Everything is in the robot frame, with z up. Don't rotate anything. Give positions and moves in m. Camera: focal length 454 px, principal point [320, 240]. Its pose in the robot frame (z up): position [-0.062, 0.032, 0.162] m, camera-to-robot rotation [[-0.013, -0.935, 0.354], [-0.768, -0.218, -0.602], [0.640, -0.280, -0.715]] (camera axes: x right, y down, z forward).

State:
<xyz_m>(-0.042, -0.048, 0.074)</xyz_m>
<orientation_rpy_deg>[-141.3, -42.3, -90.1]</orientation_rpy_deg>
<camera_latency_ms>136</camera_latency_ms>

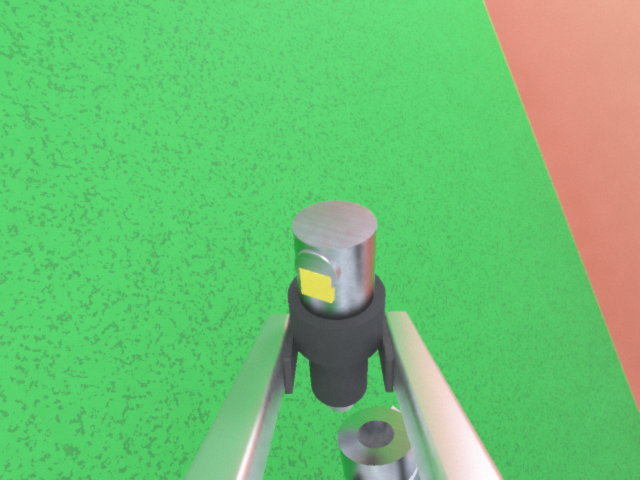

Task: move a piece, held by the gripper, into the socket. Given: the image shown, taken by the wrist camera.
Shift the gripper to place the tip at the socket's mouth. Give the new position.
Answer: (-0.051, -0.054, 0.082)

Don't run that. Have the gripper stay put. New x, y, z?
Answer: (-0.042, -0.048, 0.074)
